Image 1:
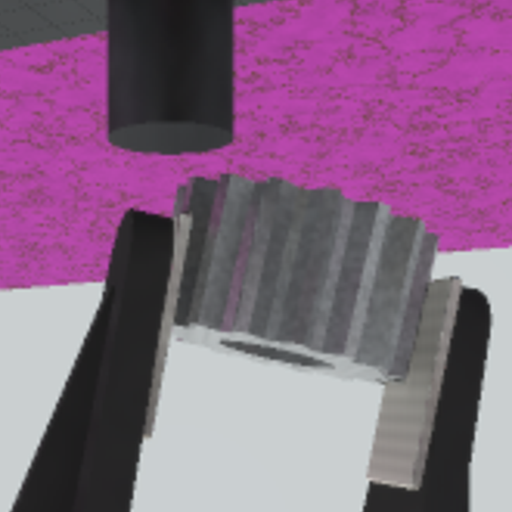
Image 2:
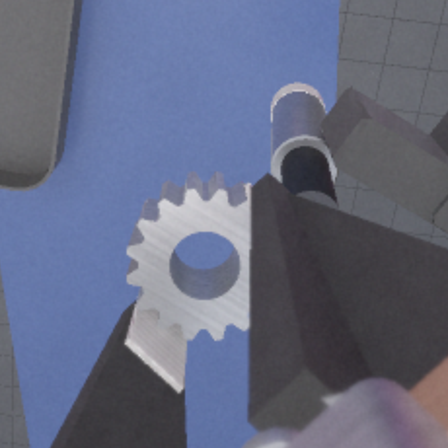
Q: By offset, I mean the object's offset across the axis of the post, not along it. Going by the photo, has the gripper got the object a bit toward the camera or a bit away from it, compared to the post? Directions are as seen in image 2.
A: A bit away from the camera, 5 mm.

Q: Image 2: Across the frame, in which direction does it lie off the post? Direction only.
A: left

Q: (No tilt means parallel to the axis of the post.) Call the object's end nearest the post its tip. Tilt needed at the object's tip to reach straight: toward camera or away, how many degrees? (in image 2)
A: Toward, 10.8°

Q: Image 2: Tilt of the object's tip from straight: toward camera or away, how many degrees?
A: Away, 10.8°

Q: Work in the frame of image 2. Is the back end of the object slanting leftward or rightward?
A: It slants rightward.

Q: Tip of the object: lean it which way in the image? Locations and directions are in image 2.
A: Right
